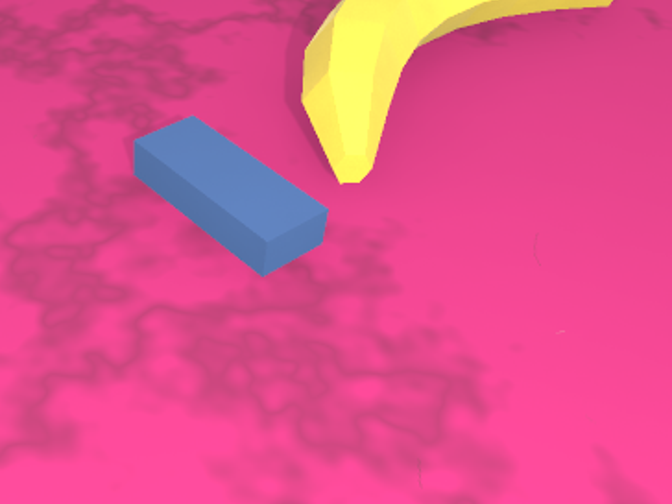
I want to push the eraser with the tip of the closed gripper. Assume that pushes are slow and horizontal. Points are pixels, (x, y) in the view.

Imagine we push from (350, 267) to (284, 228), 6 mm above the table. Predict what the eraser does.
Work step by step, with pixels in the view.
In the view, it goes mostly left.
The center of mass is at (225, 190).
The push's line passes through the center of mass.
Pushing left, through the center of mass, slides it with almost no turn.
Answer: It slides along with almost no turn.
